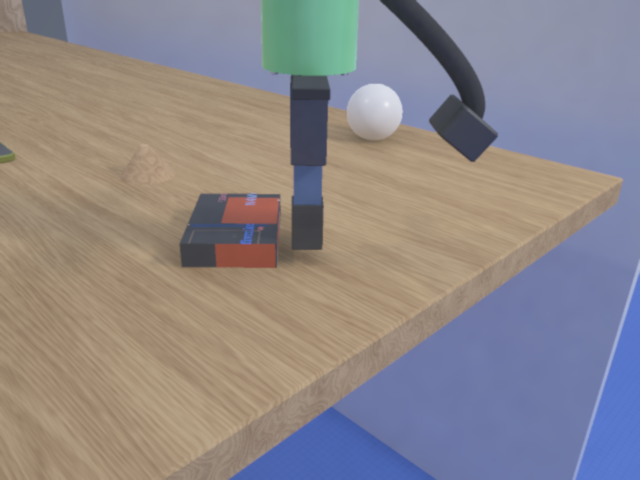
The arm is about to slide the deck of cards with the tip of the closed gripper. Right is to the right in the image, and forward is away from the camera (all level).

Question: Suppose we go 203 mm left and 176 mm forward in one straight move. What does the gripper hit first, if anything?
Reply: The deck of cards
